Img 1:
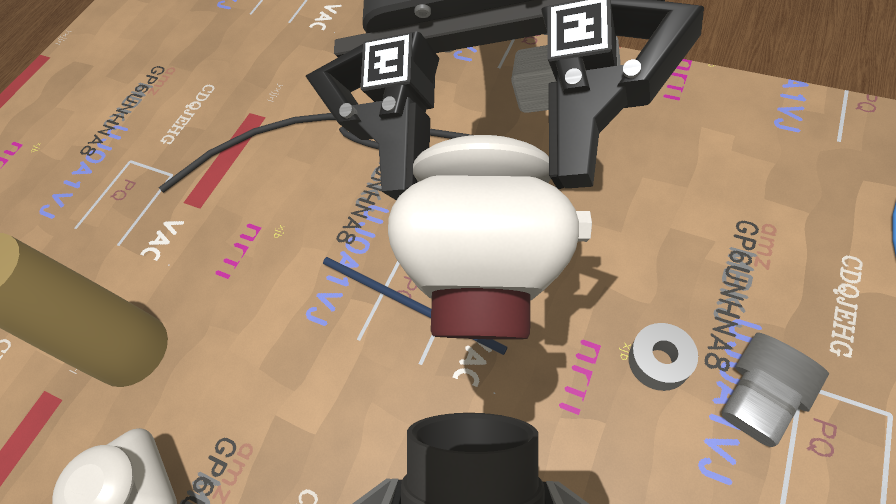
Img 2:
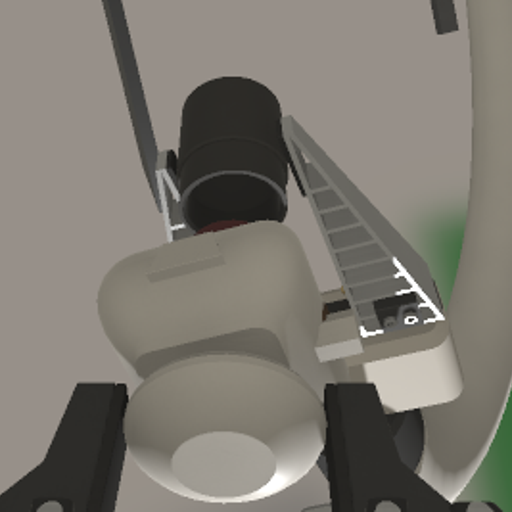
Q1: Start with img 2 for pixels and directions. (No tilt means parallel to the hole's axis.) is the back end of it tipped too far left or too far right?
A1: left

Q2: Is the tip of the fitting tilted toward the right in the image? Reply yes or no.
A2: yes

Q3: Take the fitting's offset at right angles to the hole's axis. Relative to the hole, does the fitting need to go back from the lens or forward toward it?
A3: Back from the lens, 7.5 mm.

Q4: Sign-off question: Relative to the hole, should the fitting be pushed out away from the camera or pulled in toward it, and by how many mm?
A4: Out away from the camera, 7.5 mm

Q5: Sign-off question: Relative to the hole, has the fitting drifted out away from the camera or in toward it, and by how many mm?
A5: In toward the camera, 7.5 mm

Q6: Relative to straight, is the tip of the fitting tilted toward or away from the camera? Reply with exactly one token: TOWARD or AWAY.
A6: AWAY

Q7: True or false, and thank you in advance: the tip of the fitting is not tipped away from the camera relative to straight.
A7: False

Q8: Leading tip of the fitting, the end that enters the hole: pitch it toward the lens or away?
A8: Toward the lens
